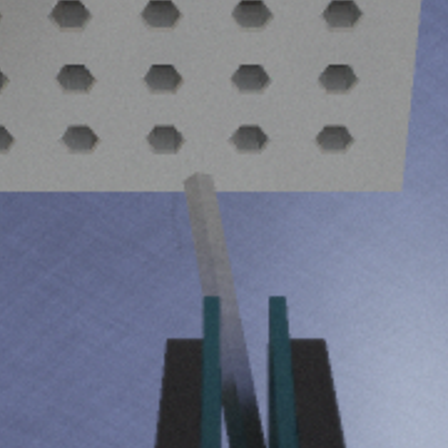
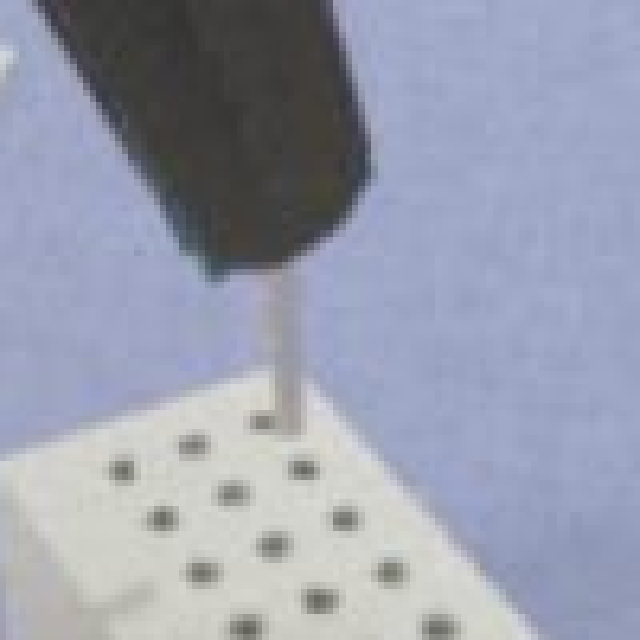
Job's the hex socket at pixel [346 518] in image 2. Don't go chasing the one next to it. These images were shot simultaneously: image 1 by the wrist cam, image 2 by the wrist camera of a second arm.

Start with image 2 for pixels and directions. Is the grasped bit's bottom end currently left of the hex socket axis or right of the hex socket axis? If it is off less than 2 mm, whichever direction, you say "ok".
Left
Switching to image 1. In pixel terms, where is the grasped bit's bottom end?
(198,182)
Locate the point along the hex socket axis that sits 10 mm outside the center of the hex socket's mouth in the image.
(161,208)
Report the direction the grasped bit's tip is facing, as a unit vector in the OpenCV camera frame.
[-0.15, -0.56, 0.81]
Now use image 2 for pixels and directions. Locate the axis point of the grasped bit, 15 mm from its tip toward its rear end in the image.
(282,306)
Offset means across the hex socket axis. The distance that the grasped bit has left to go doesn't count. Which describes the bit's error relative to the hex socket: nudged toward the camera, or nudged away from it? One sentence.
It's nudged away from the camera.
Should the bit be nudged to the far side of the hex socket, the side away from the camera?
No
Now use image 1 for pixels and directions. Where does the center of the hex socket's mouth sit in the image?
(164,140)
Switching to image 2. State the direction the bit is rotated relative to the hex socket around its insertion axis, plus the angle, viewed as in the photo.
clockwise, 23°
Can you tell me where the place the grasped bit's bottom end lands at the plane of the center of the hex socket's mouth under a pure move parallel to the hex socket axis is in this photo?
(290,510)
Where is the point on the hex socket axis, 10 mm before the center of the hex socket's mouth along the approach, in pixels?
(347,446)
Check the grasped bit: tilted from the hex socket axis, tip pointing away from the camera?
No
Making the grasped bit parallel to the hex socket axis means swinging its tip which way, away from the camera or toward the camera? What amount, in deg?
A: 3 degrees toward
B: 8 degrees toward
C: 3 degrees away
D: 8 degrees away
D
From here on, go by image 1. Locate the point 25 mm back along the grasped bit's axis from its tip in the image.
(238,396)
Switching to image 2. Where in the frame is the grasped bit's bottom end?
(290,432)
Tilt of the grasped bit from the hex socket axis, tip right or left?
Right
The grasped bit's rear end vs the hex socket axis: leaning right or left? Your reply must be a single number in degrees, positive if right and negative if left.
-3
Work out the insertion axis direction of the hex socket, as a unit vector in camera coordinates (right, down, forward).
[0.06, 0.81, 0.59]
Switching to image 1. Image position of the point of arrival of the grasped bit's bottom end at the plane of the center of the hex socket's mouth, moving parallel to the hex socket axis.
(199,108)
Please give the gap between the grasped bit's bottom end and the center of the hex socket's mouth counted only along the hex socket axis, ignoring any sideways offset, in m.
0.0109 m
